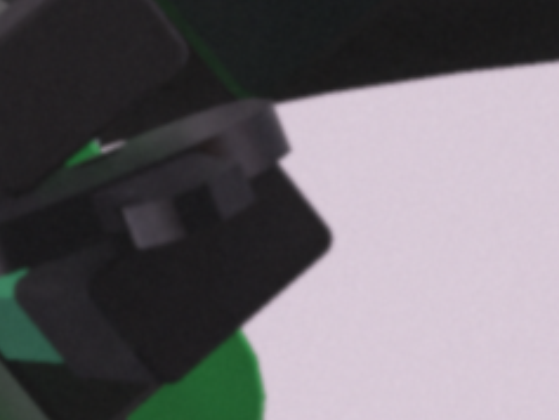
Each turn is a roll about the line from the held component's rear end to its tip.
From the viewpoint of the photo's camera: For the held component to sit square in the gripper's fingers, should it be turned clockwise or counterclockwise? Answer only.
Counterclockwise

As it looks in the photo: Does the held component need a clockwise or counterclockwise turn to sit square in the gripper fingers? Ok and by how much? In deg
Counterclockwise, 16°

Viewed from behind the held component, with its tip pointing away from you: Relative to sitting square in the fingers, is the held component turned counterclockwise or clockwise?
Counterclockwise

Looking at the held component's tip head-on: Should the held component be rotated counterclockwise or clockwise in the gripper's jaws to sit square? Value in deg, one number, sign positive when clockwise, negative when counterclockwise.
-16
